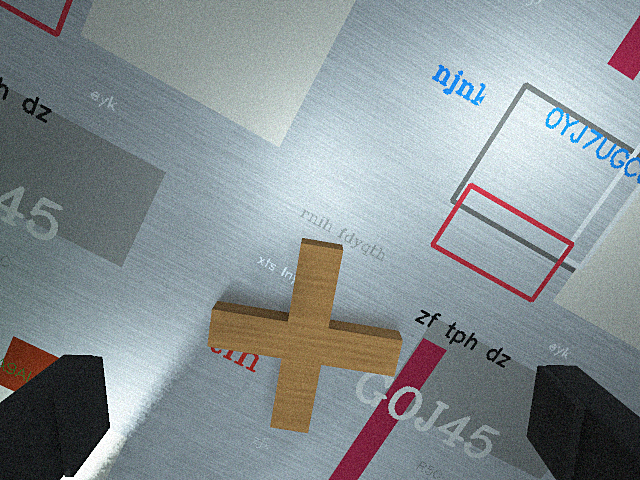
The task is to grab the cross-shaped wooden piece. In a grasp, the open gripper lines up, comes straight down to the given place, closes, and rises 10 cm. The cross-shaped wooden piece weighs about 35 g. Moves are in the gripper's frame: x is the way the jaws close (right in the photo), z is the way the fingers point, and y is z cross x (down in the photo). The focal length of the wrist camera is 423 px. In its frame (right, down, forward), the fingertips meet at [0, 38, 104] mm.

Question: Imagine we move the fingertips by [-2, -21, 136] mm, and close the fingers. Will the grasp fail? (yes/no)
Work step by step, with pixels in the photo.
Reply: Open fingertips: [223, 213] and [413, 217]
Their height above the table: 4 mm
Way in: clear.
Between the pads: nothing. They close 3 mm to the side of it.
Answer: yes
